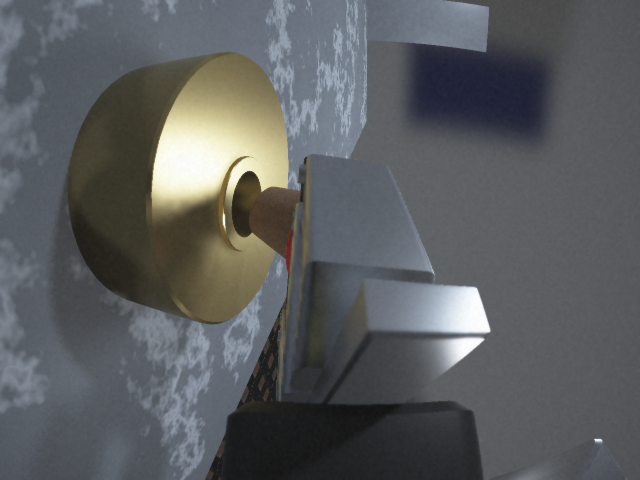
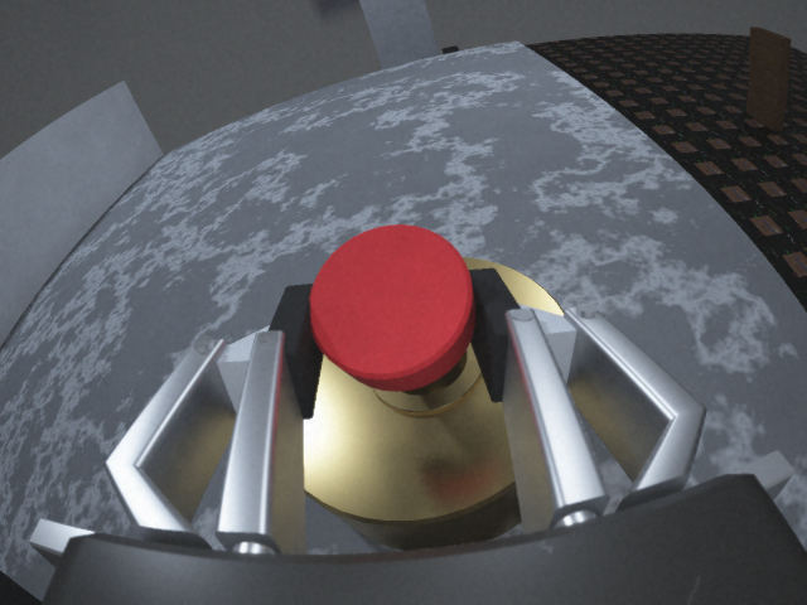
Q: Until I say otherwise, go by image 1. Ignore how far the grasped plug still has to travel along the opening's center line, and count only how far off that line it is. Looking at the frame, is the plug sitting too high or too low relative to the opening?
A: Too low
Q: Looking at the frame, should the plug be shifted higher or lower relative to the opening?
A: Higher
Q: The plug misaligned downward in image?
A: Yes
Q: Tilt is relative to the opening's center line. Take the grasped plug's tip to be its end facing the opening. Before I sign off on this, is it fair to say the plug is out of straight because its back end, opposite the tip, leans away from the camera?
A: No
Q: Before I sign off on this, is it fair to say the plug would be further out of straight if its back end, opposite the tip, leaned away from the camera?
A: No
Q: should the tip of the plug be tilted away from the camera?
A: no
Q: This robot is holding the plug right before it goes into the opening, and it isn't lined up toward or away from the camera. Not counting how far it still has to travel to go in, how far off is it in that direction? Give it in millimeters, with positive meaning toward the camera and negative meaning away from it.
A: +2.8 mm
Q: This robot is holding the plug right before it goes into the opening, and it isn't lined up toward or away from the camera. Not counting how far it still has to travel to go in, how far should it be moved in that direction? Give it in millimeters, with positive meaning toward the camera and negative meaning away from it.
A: -2.8 mm
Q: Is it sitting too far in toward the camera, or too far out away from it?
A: Too far in toward the camera
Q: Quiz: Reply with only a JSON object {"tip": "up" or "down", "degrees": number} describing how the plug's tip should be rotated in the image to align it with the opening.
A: {"tip": "down", "degrees": 14}
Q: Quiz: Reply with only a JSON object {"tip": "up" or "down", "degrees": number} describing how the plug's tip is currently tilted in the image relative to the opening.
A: {"tip": "up", "degrees": 14}
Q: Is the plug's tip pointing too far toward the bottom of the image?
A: No
